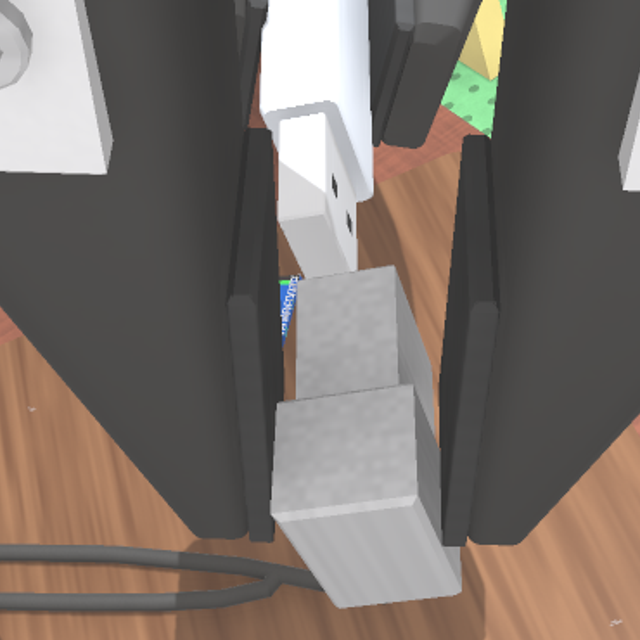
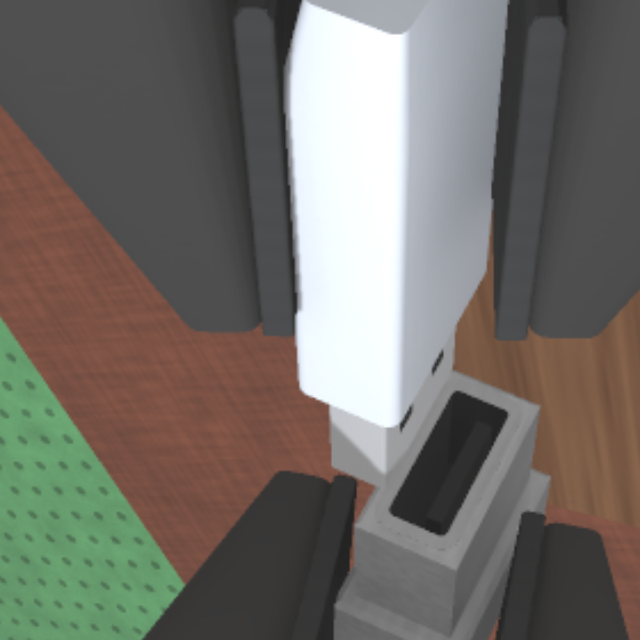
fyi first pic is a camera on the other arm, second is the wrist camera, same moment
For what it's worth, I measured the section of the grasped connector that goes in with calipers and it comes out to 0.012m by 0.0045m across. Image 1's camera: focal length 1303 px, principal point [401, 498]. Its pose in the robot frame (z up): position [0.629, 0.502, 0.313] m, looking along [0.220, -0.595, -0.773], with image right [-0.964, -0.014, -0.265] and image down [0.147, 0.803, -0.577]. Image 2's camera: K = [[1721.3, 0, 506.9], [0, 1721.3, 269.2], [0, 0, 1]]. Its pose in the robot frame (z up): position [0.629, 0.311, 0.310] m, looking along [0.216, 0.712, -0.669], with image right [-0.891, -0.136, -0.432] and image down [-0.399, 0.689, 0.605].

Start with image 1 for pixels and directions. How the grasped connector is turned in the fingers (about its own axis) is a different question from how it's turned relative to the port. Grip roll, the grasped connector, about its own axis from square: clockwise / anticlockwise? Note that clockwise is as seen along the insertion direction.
clockwise

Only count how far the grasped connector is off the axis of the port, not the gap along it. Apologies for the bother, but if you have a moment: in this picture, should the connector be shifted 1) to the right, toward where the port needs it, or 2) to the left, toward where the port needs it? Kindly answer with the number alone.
1

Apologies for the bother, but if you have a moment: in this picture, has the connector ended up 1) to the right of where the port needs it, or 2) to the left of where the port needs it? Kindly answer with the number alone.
2

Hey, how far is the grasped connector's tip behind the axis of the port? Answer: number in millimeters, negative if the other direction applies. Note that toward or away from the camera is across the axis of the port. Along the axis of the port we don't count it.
-0.8

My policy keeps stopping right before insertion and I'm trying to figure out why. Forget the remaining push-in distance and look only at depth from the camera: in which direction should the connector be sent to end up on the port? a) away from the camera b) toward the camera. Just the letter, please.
a

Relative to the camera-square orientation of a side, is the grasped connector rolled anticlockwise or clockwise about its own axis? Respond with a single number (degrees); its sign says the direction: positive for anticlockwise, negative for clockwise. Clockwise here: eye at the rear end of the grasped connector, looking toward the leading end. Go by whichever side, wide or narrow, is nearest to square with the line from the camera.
-15.7
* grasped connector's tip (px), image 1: [319, 256]
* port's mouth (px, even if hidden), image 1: [367, 322]
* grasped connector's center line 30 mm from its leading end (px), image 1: [319, 24]
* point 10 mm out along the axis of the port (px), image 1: [365, 235]
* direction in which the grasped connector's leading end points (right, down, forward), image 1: [0.03, 0.89, -0.46]
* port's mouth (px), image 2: [449, 461]
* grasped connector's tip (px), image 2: [393, 416]
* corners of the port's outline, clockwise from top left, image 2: [454, 389], [510, 412], [444, 538], [386, 513]
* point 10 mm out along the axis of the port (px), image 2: [454, 395]
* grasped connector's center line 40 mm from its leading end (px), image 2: [400, 54]
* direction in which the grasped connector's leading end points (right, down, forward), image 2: [-0.06, 0.58, 0.81]
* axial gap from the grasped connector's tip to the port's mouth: 6.9 mm
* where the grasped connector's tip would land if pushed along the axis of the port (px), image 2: [392, 460]
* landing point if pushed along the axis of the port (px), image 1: [319, 317]
